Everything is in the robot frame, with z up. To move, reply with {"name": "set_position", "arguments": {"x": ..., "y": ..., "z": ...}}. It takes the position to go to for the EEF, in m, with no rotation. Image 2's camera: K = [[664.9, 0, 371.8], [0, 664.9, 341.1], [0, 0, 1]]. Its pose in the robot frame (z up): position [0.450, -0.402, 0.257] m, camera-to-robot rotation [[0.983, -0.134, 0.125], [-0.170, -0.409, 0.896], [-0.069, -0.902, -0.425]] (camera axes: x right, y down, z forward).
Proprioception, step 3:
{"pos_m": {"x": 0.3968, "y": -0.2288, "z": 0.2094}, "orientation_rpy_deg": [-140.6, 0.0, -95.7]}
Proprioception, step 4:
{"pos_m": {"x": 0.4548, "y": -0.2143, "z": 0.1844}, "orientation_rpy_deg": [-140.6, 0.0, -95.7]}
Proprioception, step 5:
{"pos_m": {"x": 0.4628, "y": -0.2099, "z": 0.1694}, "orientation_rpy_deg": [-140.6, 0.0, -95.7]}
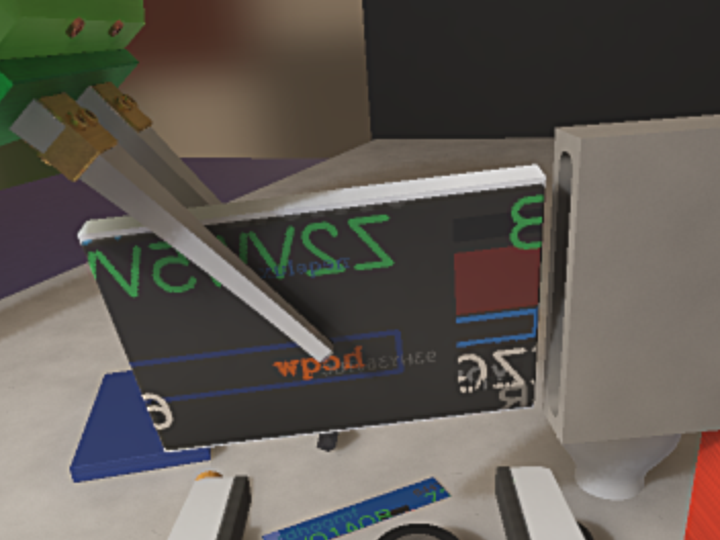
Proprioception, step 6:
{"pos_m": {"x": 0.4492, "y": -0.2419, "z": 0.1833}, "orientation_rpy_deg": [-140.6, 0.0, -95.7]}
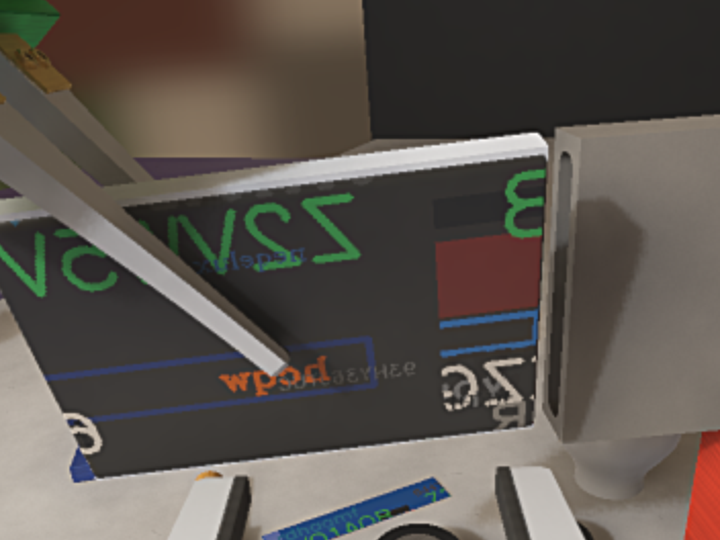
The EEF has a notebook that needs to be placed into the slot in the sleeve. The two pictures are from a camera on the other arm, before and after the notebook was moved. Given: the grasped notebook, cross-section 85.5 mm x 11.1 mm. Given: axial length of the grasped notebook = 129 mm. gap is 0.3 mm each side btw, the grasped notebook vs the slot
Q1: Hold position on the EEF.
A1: {"name": "set_position", "arguments": {"x": 0.4492, "y": -0.2419, "z": 0.1833}}
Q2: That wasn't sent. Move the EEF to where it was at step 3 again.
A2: {"name": "set_position", "arguments": {"x": 0.3968, "y": -0.2288, "z": 0.2094}}
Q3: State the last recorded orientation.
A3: [-140.6, 0.0, -95.7]
